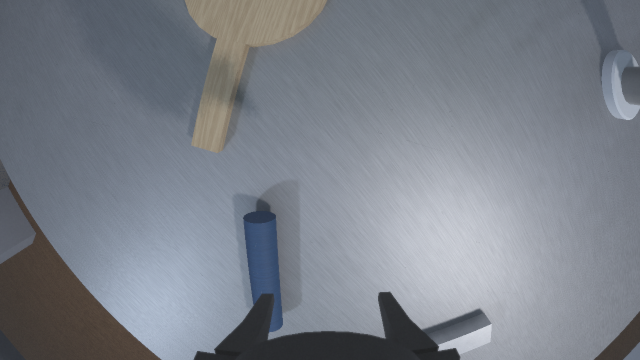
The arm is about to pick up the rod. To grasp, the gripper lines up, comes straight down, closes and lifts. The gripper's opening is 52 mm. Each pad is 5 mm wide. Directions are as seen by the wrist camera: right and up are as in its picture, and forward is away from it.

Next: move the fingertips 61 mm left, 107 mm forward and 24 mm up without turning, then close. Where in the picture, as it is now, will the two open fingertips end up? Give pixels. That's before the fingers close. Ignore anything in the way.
[224, 219] and [282, 220]

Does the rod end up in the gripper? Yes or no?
No
